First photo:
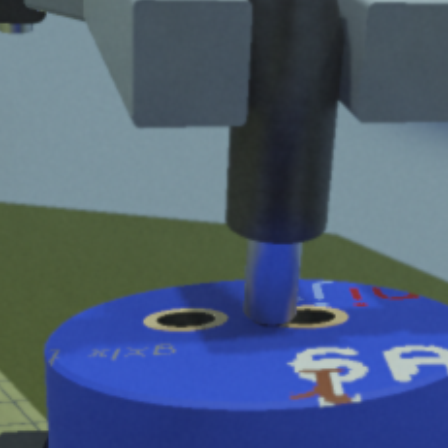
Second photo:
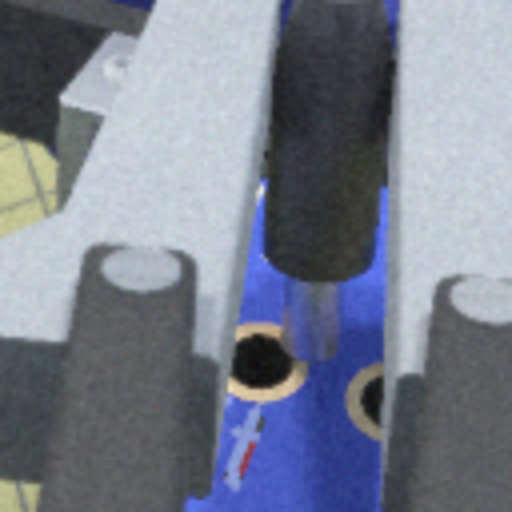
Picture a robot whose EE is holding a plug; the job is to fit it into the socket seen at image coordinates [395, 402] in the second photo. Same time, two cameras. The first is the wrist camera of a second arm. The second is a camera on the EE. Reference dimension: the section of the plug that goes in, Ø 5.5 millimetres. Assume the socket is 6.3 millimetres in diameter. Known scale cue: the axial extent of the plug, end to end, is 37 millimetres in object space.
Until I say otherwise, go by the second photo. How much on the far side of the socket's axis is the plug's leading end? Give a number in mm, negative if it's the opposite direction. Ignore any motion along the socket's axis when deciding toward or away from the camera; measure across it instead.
3.9
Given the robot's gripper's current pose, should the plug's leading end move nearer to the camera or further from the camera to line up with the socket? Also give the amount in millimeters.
3.9 mm nearer
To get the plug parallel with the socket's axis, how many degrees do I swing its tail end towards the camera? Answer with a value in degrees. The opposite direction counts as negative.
16
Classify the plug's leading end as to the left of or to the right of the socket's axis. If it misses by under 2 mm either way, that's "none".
Left
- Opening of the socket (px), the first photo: [185, 319]
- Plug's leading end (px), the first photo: [269, 317]
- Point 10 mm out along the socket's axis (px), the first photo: [183, 226]
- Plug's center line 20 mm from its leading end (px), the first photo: [282, 135]
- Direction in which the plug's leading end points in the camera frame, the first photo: [-0.07, 0.93, 0.37]
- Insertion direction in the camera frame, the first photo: [0.02, 0.99, 0.10]
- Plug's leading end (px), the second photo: [309, 350]
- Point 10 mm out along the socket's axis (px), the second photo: [406, 335]
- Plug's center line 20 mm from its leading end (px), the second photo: [326, 163]
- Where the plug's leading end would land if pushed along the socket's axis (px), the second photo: [309, 354]
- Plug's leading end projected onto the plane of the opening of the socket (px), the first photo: [269, 323]
